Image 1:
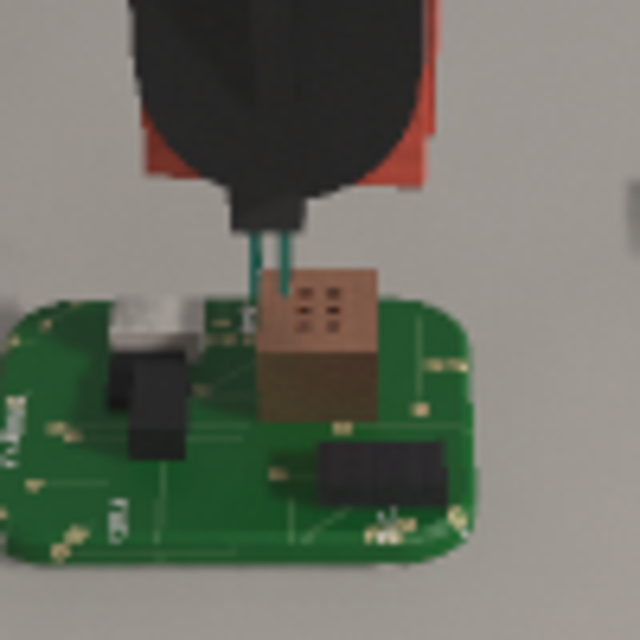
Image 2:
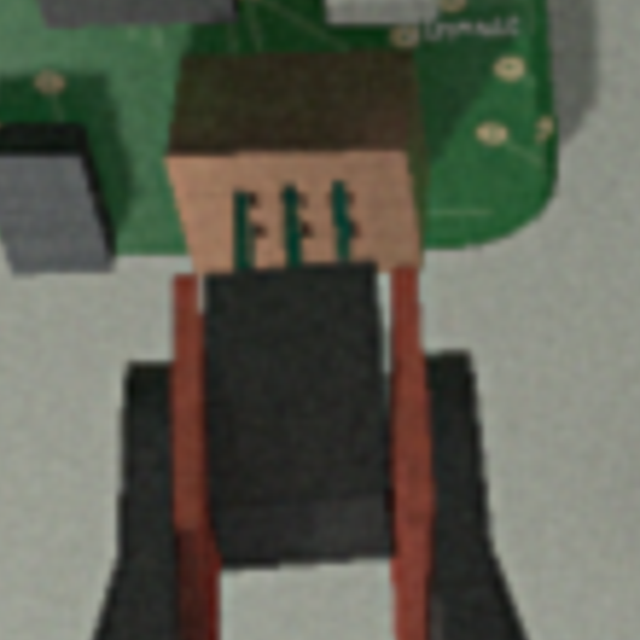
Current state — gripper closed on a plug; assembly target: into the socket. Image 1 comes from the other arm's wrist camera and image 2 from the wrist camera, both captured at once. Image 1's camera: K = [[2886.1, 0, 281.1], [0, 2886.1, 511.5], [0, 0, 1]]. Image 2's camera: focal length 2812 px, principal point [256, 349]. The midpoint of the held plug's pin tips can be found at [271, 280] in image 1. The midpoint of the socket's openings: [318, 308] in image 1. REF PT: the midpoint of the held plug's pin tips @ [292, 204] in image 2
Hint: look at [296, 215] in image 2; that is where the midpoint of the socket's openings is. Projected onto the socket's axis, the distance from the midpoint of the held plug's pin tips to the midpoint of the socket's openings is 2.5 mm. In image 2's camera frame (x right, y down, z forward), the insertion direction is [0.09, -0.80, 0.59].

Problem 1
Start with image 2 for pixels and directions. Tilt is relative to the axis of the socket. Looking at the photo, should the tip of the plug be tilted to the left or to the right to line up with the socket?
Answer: To the right.
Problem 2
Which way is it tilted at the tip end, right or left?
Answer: left
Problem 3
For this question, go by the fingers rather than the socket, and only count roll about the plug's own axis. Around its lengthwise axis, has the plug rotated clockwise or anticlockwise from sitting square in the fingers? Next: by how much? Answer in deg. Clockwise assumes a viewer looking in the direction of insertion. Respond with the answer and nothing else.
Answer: 5 degrees anticlockwise
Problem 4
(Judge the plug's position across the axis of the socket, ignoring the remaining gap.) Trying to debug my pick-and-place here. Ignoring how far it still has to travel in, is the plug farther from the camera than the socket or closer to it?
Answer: Closer
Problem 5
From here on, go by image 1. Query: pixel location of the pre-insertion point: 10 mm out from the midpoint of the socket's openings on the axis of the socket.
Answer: [317, 206]
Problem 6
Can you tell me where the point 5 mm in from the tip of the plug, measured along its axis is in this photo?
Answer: [270, 226]
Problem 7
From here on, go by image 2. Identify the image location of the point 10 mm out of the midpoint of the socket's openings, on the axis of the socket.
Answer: [281, 366]
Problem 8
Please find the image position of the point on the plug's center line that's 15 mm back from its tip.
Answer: [300, 441]
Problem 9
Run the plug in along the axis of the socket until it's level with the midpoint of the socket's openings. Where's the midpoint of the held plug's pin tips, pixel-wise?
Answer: [296, 167]
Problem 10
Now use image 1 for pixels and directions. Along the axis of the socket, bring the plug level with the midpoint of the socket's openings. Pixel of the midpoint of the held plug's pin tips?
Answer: [271, 305]
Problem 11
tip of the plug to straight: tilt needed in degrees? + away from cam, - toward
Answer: +6°
